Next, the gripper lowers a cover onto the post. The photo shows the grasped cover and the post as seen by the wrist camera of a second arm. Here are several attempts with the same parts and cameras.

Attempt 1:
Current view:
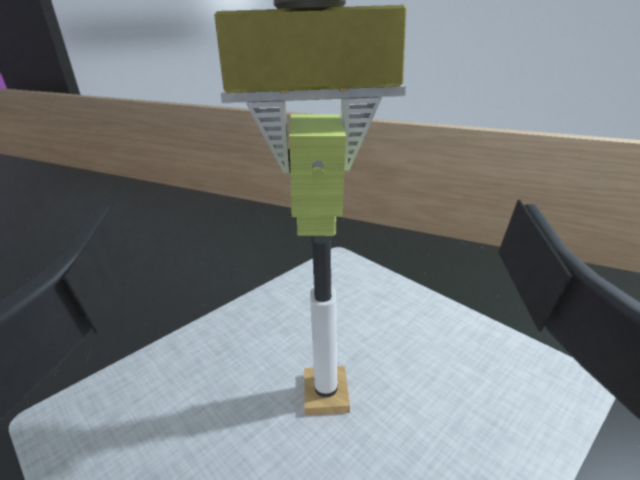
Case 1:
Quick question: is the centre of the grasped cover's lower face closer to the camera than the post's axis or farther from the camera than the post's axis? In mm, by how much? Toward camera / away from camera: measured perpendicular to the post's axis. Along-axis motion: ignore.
Closer, 4 mm

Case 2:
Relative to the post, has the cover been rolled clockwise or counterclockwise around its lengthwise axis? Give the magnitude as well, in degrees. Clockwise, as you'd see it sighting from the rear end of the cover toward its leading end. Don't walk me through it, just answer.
0°

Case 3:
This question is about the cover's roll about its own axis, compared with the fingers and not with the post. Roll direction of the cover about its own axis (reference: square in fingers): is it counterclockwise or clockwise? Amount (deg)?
0°

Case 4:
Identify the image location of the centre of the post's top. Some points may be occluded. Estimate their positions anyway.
(320, 236)

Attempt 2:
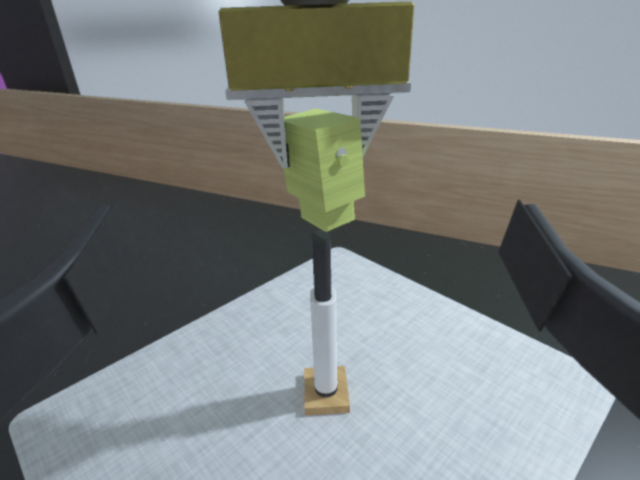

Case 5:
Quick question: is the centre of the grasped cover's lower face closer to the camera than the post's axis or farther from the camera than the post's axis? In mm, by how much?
0 mm

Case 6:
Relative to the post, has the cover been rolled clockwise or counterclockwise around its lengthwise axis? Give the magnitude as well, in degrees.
Counterclockwise, 32°

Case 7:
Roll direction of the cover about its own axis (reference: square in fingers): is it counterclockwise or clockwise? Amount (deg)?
Counterclockwise, 31°

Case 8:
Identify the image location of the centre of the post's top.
(320, 236)

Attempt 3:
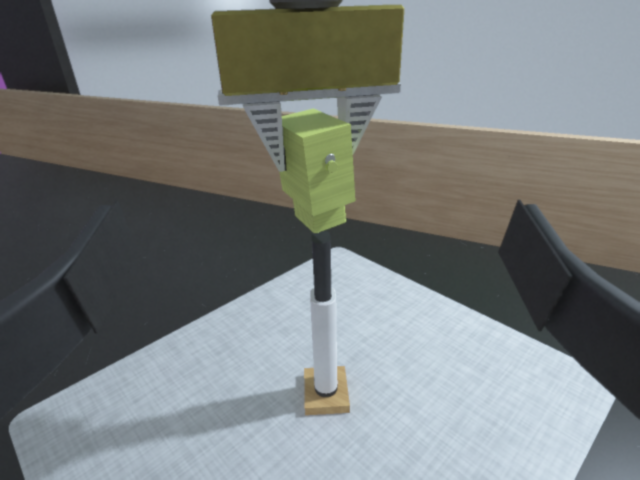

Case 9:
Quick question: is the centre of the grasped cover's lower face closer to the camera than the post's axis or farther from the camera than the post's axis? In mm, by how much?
Farther, 3 mm

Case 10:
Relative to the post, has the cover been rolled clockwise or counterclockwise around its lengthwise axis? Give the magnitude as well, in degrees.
Counterclockwise, 26°

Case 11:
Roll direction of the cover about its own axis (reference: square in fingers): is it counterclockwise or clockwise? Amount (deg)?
Counterclockwise, 17°

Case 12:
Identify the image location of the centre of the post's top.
(320, 236)

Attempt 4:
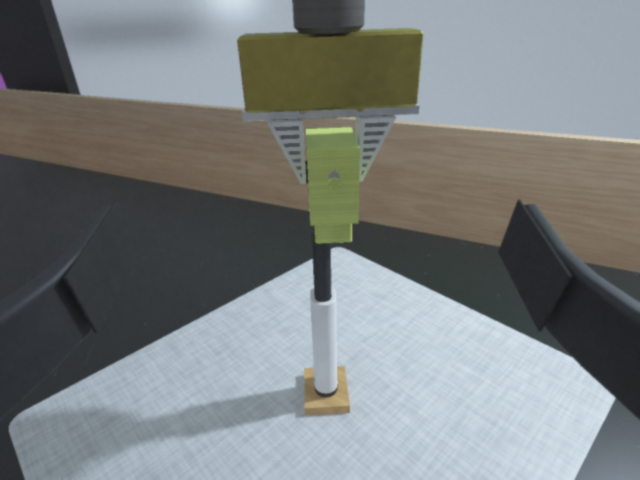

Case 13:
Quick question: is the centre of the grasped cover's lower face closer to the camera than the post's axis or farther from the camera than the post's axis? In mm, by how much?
Farther, 5 mm

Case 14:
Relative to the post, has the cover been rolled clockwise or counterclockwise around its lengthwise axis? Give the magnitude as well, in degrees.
0°

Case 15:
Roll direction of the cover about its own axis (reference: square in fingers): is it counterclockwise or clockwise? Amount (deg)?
0°

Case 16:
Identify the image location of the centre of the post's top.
(320, 236)

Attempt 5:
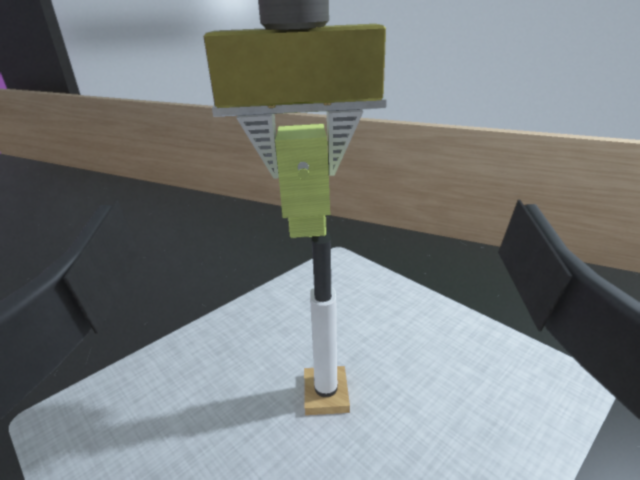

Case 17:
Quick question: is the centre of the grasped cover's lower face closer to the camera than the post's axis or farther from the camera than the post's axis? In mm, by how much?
Farther, 9 mm

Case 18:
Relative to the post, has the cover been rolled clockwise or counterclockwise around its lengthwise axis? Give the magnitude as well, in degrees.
0°

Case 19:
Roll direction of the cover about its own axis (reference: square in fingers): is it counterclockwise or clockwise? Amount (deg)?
0°

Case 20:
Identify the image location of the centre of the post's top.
(320, 236)

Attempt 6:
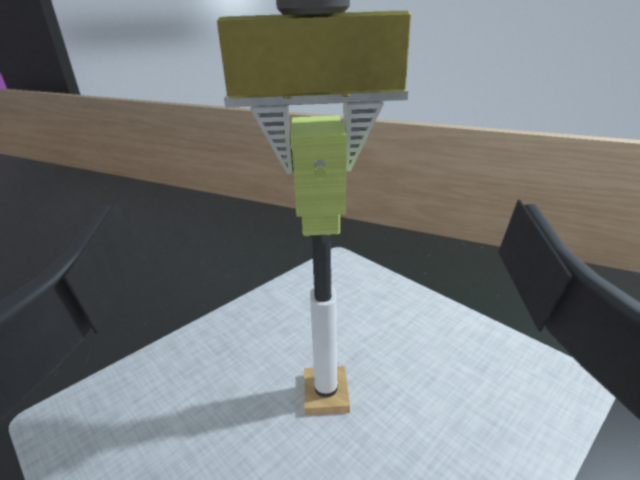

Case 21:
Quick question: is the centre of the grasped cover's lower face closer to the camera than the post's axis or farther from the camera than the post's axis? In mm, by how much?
0 mm

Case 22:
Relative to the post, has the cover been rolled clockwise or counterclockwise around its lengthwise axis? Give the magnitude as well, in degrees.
0°

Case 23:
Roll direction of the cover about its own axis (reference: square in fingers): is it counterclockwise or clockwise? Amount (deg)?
0°

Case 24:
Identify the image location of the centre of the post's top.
(320, 236)

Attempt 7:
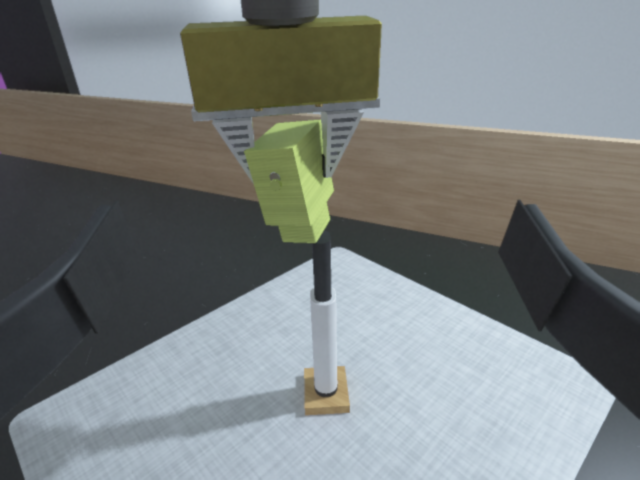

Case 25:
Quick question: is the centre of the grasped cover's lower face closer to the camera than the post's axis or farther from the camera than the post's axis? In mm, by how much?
Closer, 4 mm

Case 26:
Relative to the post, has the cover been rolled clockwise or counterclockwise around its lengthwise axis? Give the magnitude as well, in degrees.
Clockwise, 22°

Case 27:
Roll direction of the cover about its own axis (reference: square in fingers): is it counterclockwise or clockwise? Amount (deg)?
Clockwise, 29°

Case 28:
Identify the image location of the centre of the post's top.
(320, 236)

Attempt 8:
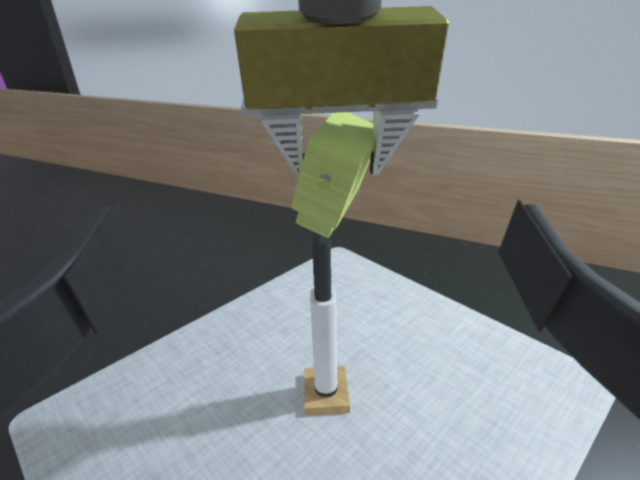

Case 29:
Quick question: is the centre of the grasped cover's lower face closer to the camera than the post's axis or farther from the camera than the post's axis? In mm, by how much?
Farther, 2 mm

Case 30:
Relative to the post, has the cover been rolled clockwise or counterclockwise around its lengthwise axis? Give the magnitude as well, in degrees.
Clockwise, 23°

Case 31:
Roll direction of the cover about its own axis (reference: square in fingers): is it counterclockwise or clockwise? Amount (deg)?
Clockwise, 25°

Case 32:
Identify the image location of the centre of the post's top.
(320, 236)
